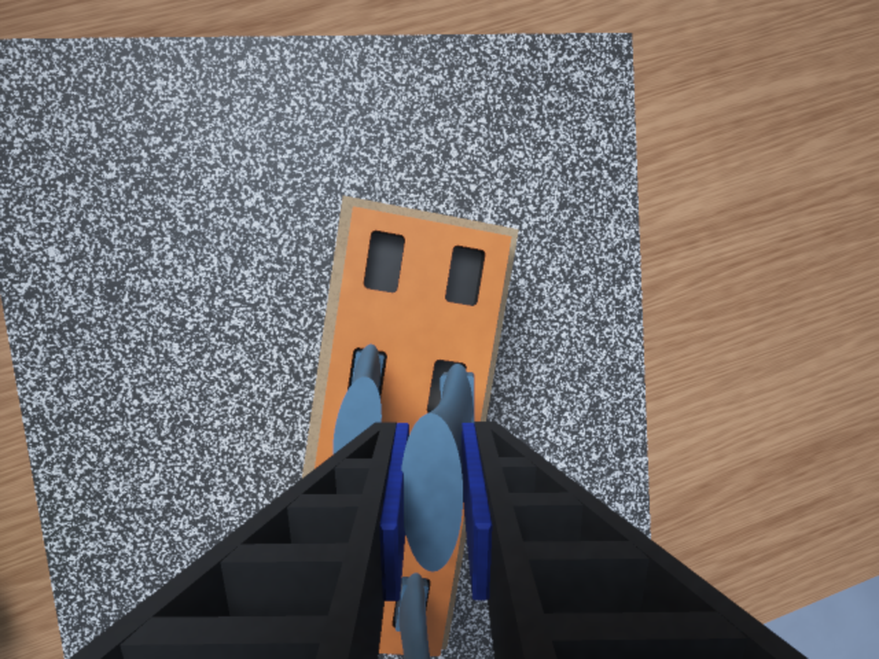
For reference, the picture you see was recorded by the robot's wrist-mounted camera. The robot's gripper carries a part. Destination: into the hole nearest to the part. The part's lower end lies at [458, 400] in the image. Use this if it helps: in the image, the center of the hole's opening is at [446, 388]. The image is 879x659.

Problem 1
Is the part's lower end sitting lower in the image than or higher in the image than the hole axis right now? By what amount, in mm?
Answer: Higher, 1 mm
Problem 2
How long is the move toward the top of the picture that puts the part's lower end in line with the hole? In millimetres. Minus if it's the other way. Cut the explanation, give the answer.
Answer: -1
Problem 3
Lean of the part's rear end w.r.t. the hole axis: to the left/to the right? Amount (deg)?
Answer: Left, 13°
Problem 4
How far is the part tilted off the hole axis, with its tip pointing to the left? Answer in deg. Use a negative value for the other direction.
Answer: -13
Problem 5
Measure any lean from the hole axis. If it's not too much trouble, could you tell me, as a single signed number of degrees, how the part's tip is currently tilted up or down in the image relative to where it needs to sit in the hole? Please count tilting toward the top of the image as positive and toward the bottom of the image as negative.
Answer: -2°
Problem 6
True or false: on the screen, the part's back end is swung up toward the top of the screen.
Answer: True
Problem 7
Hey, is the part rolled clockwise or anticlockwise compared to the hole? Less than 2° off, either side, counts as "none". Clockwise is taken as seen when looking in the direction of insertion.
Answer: Anticlockwise
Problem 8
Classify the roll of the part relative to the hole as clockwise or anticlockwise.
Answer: Anticlockwise
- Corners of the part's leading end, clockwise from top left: [444, 373], [473, 373], [473, 428], [444, 427]
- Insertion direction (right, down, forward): [-0.13, -0.09, 0.99]
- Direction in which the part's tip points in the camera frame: [0.10, -0.05, 0.99]
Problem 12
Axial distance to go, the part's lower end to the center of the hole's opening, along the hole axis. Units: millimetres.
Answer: Unclear when looking along the axis: roughly 13 to 31 mm. A look from the side would settle it.
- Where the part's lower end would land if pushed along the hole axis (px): [447, 385]
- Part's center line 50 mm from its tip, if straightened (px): [501, 456]
